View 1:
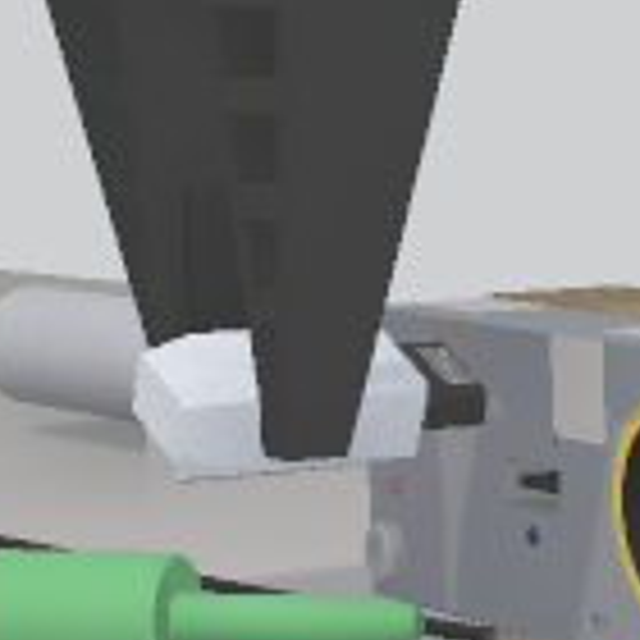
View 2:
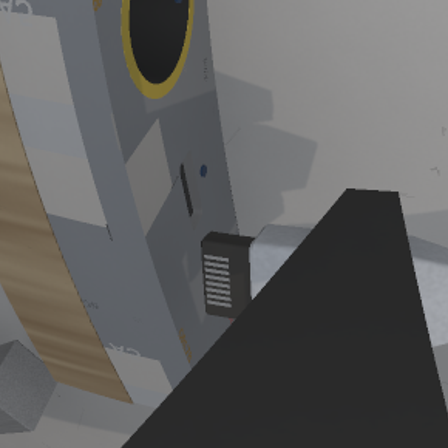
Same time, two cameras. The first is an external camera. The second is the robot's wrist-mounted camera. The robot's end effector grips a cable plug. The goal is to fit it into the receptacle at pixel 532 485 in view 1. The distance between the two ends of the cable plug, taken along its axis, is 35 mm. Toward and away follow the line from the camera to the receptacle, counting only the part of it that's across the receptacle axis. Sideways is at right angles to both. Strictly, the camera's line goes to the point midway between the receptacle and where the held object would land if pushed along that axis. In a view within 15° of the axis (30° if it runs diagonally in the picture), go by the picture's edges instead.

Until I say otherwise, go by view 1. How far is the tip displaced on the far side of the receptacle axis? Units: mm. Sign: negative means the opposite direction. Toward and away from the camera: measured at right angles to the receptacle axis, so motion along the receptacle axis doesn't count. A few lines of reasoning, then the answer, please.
View 1: tip at (462, 382), receptacle at (532, 485)
View 2: tip at (207, 272), receptacle at (191, 191)
Let g be the gap along the axis, d the offset away from view 1's camera, and s the offset downward in view 1
s ≈ -11.3 mm
In view 1 it looks 6.3 mm out along the axis: 0.9 g + 0.44 d + 0.01 s = 6.3
In view 2 it looks 11.6 mm across the axis (down is positive): 0.66 d - 0.75 s = 11.6
Solving: g = 4.8 mm, d = 4.7 mm
Answer: 4.7

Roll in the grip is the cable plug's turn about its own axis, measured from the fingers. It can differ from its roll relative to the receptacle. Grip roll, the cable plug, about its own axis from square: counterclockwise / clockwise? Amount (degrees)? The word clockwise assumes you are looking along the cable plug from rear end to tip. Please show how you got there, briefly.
Across its tip, its midline runs from (460, 400) to (465, 364)
Square in the fingers, that would run from (463, 403) to (462, 362)
So it's rolled about 23° clockwise
Answer: 23° clockwise

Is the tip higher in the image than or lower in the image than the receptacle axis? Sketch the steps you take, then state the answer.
Tip at (462, 382), receptacle at (532, 485)
Gap along the axis ≈ 4.9 mm
Pushed straight in, it lands at (504, 379)
Its miss has a component of 108.0 px up in the image
Scale that way ≈ 9.53 px/mm
Offset = 108.0 / 9.53 = 11.3 mm
Answer: Higher

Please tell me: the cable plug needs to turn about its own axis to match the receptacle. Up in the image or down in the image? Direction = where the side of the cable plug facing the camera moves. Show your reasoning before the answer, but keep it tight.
Across its tip, its midline runs from (460, 400) to (465, 364)
Matched to the receptacle, that would run from (463, 403) to (462, 362)
So it's rolled about 23° down in the image
Answer: Up
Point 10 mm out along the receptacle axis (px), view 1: (446, 493)
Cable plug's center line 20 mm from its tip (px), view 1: (288, 396)
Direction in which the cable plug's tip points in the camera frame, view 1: [0.90, -0.08, 0.43]
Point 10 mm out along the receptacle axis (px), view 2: (254, 200)
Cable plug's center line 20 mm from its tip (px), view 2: (346, 290)
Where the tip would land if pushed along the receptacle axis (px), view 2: (176, 267)

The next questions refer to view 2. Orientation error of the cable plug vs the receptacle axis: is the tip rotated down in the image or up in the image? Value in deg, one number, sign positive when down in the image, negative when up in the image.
0

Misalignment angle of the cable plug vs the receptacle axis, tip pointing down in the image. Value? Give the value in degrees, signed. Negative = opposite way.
0
